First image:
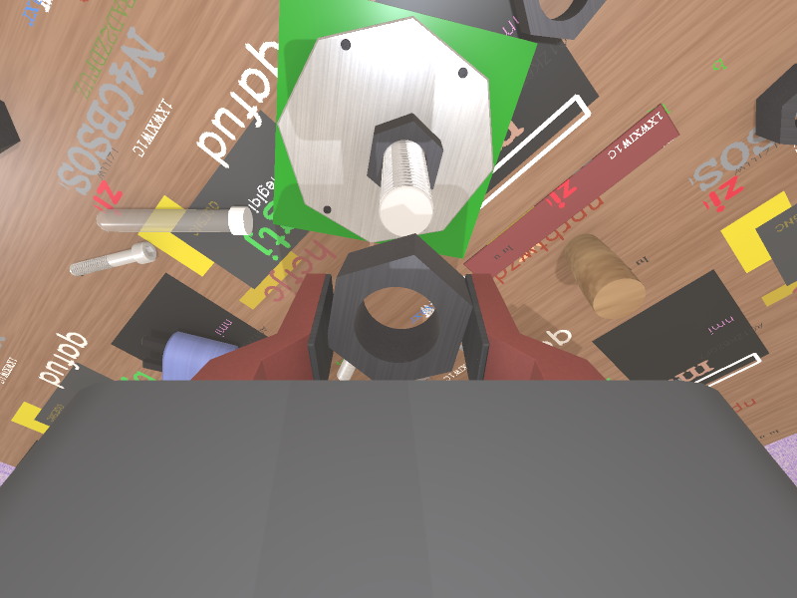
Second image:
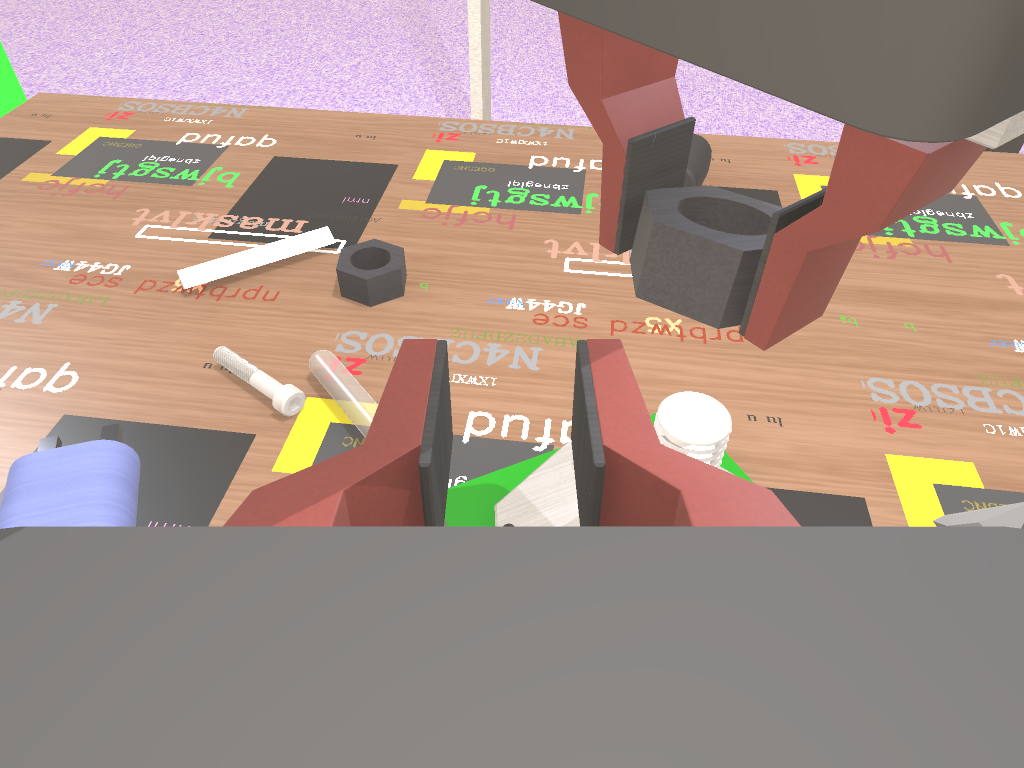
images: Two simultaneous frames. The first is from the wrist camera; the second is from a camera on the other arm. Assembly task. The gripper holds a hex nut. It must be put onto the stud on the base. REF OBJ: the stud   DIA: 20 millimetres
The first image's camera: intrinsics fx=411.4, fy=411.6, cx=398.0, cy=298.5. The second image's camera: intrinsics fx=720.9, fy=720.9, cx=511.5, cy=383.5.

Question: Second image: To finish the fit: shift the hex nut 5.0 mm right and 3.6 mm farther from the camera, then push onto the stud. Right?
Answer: No. Swing the hex nut's rear end 3 deg left and 10 deg closer to the camera, pivoting on its leading end. Then make that move, and guide it straight on.
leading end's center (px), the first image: (400, 296)
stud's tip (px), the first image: (406, 213)
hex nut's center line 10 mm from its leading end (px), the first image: (398, 313)
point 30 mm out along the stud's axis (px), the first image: (407, 256)
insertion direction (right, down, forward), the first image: [0.00, -0.59, 0.81]
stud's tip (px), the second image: (694, 415)
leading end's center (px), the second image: (704, 288)
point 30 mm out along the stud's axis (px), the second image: (718, 325)
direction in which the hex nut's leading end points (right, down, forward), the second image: [-0.12, 0.82, 0.56]
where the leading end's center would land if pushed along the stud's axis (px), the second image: (673, 420)
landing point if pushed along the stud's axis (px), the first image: (399, 228)
